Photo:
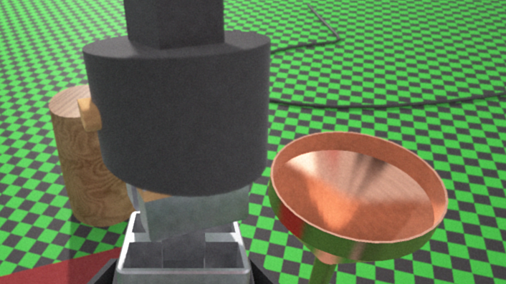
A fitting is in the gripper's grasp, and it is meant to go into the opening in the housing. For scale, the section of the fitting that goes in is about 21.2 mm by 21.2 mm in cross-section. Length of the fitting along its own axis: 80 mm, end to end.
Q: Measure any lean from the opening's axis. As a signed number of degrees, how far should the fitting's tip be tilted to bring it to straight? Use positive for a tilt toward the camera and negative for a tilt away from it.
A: +2.8°

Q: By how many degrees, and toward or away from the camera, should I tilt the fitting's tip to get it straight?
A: 2.8 degrees, toward the camera.

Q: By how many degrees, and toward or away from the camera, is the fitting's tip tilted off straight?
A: 2.8 degrees, away from the camera.

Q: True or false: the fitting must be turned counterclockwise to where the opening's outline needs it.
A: False

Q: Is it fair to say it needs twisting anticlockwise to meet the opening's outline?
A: No

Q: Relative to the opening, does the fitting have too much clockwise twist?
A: No.

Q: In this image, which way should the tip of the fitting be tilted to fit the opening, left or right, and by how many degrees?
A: Left, 4.3 degrees

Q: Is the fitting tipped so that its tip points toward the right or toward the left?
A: Its tip points toward the right.

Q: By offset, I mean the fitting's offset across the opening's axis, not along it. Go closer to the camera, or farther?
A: Closer.

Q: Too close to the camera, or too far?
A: Too far.

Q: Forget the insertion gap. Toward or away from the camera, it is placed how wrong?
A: Too far away from the camera
